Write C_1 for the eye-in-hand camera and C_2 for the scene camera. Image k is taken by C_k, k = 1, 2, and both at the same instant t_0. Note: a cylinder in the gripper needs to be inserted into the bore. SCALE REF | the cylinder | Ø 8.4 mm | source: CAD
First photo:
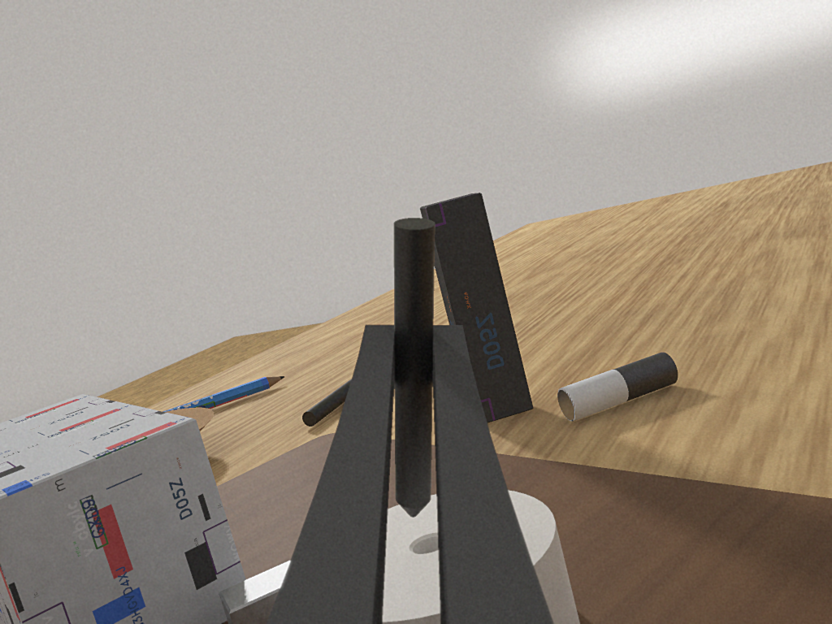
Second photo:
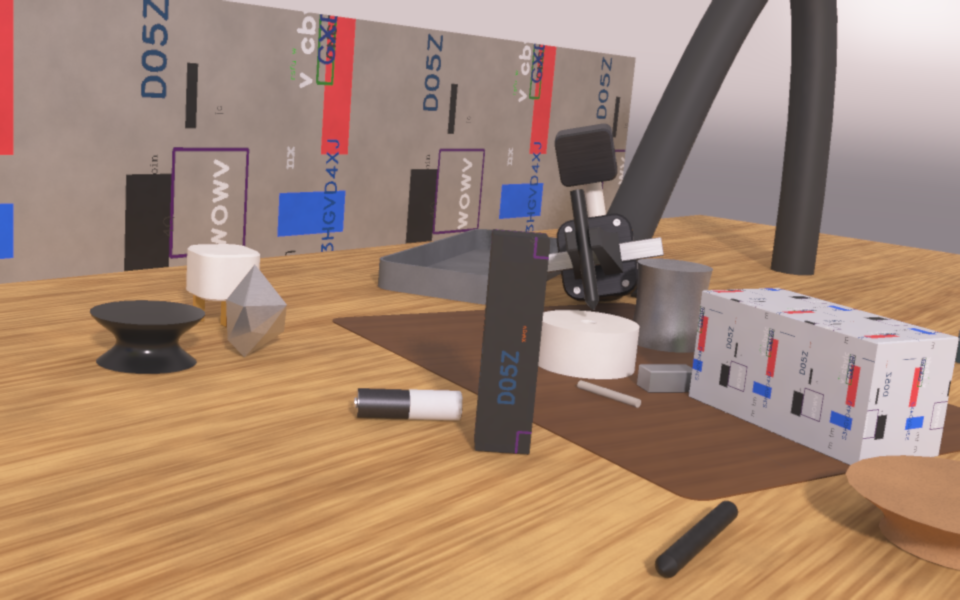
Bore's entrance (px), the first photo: (429, 543)
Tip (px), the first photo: (413, 515)
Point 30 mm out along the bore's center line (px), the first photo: (397, 425)
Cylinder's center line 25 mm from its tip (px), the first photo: (413, 423)
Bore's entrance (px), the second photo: (588, 321)
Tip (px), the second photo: (593, 309)
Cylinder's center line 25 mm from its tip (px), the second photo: (587, 267)
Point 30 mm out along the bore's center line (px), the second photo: (593, 272)
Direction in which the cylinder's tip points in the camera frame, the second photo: [0.13, 0.99, -0.07]
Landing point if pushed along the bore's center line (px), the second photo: (592, 322)
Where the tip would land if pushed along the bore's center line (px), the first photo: (421, 545)
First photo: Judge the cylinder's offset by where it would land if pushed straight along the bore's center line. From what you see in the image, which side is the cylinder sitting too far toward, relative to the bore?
The left
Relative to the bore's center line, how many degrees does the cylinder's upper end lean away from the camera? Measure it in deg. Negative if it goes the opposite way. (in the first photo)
-15
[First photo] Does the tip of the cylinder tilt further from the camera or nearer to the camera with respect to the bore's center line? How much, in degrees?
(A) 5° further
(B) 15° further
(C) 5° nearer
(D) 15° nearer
B
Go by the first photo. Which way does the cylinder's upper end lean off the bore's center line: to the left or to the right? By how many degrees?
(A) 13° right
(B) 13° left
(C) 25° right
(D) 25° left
A
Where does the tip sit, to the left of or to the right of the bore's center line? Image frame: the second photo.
Right
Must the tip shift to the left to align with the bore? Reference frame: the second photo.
Yes
